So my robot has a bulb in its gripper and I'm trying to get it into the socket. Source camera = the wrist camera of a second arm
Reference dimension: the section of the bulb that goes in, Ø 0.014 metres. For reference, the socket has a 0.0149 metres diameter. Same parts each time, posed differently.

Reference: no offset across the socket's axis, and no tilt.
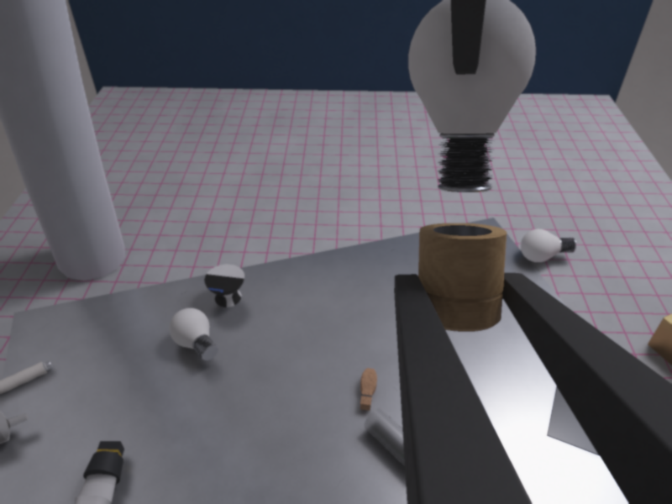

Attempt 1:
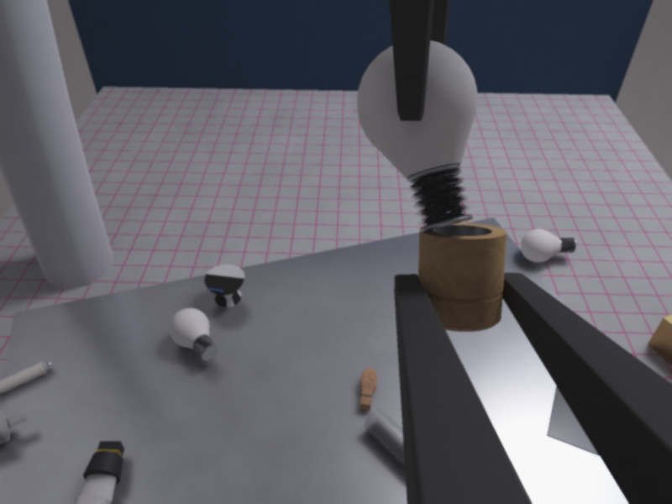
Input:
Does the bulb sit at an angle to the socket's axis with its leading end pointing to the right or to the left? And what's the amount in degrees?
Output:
right, 16°
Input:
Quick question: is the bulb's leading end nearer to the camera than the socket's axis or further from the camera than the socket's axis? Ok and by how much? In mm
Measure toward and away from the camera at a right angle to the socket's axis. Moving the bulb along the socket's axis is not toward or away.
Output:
nearer, 6.2 mm

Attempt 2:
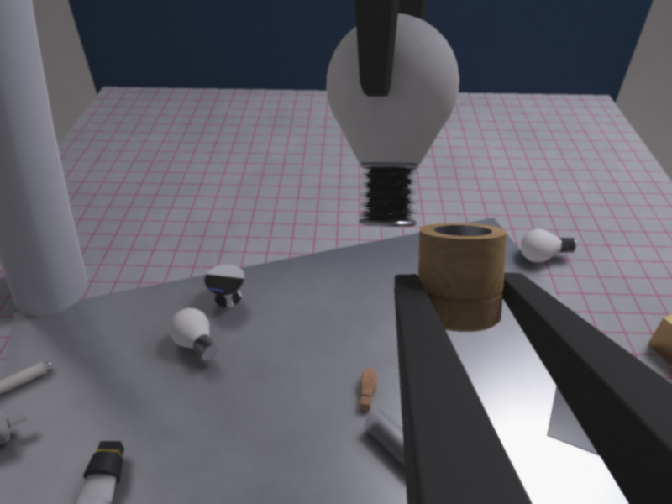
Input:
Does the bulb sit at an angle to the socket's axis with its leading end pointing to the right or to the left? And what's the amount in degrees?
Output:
left, 1°
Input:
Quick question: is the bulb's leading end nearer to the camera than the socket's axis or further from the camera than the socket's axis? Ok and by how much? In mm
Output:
nearer, 17.0 mm

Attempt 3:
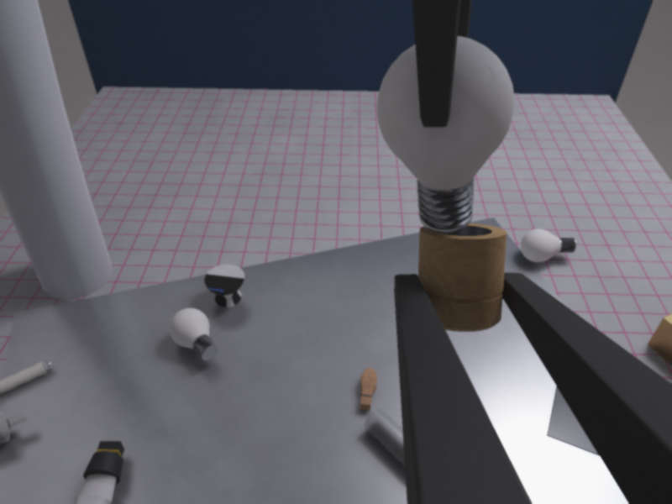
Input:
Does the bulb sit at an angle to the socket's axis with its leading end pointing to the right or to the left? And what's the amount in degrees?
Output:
right, 2°
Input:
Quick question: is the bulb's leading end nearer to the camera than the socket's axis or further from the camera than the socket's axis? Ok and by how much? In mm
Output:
further, 0.4 mm
